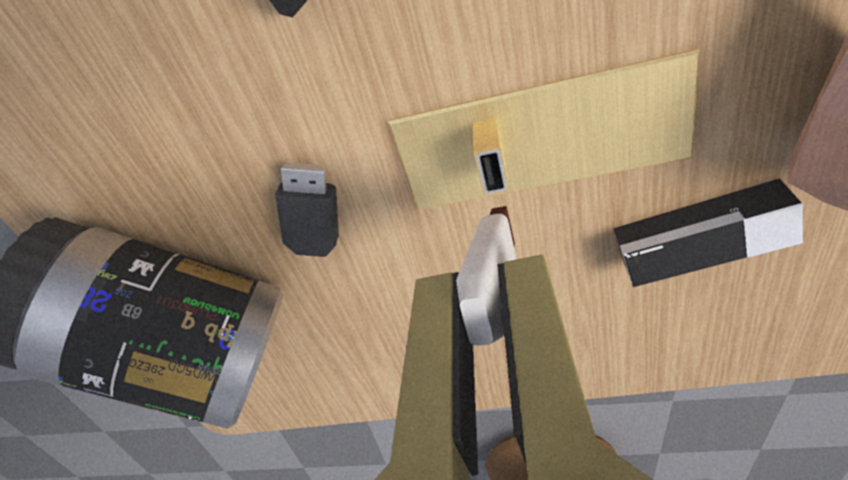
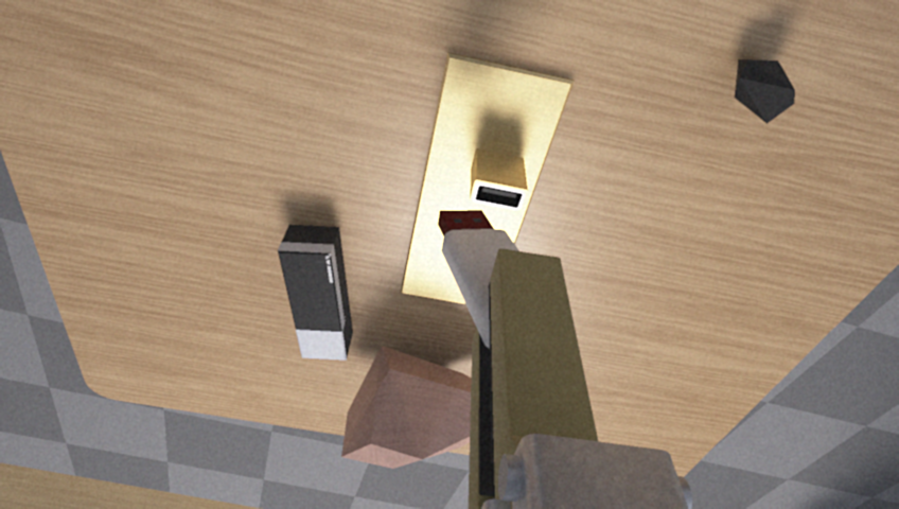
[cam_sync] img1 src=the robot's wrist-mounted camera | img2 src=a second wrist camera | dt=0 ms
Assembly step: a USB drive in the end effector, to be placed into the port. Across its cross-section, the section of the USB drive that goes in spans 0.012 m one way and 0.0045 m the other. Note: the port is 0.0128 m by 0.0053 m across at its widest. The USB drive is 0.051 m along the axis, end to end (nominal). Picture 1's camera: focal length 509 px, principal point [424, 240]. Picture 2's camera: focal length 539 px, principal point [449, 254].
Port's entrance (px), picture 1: [492, 172]
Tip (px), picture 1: [503, 226]
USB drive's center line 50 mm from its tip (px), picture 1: [477, 321]
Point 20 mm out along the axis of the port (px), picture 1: [496, 213]
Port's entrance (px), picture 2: [498, 196]
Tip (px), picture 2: [459, 216]
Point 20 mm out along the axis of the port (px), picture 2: [500, 240]
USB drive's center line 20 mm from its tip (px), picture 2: [484, 260]
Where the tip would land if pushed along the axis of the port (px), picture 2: [460, 191]
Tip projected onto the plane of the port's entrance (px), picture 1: [500, 201]

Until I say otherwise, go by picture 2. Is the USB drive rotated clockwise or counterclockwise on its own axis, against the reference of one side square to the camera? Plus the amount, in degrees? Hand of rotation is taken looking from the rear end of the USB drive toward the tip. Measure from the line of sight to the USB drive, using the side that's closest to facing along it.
Clockwise, 34.2°

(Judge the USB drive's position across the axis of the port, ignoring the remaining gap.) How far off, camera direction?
1.9 mm too close to the camera.

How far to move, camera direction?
1.9 mm away from the camera.

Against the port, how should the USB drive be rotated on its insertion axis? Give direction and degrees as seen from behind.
Clockwise 2.4°

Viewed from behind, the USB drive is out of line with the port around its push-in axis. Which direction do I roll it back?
Clockwise

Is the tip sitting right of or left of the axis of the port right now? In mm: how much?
Left, 10.6 mm

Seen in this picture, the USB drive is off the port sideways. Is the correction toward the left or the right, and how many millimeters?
Toward the right, 10.6 mm

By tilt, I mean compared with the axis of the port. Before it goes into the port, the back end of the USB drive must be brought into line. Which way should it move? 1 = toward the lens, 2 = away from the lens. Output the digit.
2

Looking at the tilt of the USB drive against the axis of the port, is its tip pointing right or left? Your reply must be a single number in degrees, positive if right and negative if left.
-18.7

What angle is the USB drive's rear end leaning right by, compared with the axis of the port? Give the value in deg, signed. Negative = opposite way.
18.7

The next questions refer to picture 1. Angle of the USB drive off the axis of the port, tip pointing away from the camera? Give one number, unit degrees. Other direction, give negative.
17.0

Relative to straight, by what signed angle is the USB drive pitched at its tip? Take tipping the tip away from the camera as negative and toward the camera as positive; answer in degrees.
-17.0°
